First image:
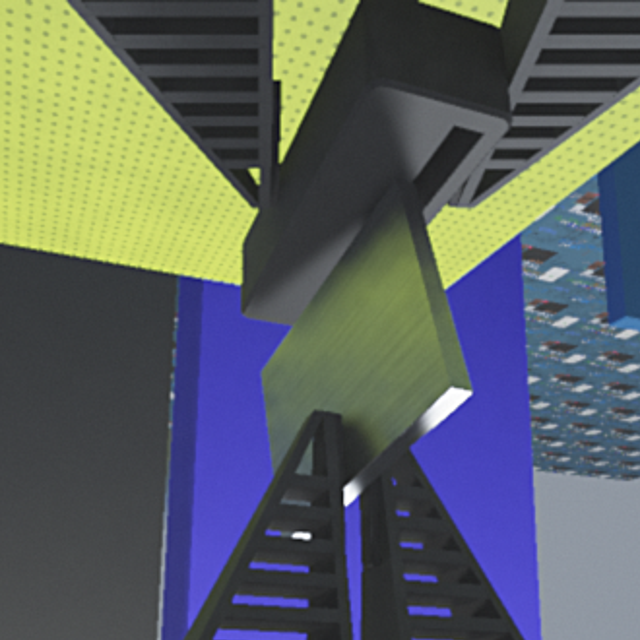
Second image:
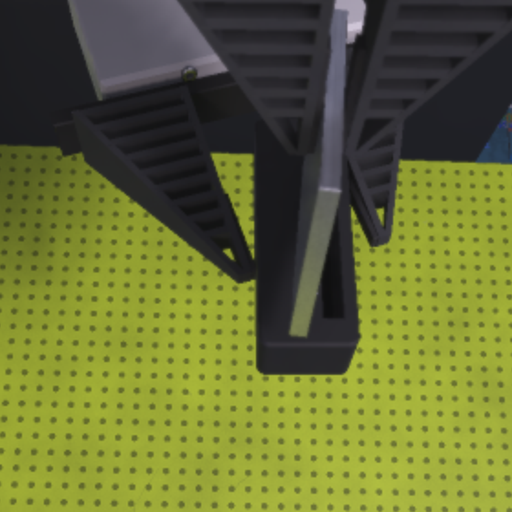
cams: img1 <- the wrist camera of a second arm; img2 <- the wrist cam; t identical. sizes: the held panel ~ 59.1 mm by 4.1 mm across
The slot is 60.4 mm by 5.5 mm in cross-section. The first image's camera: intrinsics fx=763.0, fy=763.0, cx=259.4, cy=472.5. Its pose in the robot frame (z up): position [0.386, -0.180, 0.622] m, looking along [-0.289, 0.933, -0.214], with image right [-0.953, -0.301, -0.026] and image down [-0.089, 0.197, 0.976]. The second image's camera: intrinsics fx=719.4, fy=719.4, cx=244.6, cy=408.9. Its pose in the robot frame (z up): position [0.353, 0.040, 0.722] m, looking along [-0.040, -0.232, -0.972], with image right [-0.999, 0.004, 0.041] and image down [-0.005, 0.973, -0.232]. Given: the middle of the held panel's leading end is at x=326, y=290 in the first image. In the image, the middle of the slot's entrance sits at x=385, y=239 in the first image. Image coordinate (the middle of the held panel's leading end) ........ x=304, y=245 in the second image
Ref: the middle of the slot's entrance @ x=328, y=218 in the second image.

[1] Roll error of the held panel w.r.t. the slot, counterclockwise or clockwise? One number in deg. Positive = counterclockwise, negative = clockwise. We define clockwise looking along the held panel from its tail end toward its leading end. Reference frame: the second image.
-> -7
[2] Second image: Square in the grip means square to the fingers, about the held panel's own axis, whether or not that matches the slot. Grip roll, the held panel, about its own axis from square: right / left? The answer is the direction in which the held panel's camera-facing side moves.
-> left
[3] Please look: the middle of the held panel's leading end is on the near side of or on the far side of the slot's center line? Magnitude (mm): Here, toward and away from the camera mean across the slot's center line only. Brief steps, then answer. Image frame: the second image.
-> The second image: leading end at x=304, y=245, slot at x=328, y=218
The first image: leading end at x=326, y=290, slot at x=385, y=239
Let g be the gap along the axis, d the offset away from the second image's camera, and s the offset to the right in the second image
s ≈ -4.8 mm
In the second image it looks -7.6 mm out along the axis: 0.59 g + 0.81 d + 0.02 s = -7.6
In the first image it looks 8.9 mm out along the axis: 0.81 g - 0.45 d + 0.38 s = 8.9
Solving: g = 5.8 mm, d = -13.5 mm
Answer: near side, 13.5 mm
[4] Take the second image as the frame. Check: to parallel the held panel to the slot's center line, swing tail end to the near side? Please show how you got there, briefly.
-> Leading end at x=304, y=245
30 mm back along its center line: x=323, y=149
If it were straight, that would be at x=317, y=168
The difference has a component of 21.2 px to the far side
At about 3.69 px/mm, that's 21.2 / 3.69 = 5.7 mm
Its tail end leans asin(5.7 / 30) = 11° that way, so its leading end points to the near side
Answer: yes
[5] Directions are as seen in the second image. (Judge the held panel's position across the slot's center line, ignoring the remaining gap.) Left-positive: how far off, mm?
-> 4.8 mm
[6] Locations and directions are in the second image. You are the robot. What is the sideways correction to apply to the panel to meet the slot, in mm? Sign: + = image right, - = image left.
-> +4.8 mm
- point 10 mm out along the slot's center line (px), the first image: x=387, y=283
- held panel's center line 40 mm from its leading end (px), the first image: x=357, y=458
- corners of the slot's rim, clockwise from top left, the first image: x=454, y=126, x=483, y=134, x=337, y=317, x=315, y=313
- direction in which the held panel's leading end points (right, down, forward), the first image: [-0.10, -0.87, 0.48]
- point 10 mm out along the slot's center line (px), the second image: x=333, y=195
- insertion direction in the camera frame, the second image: [-0.02, 0.35, 0.94]
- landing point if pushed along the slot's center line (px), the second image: x=302, y=257
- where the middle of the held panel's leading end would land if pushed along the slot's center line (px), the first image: x=326, y=266
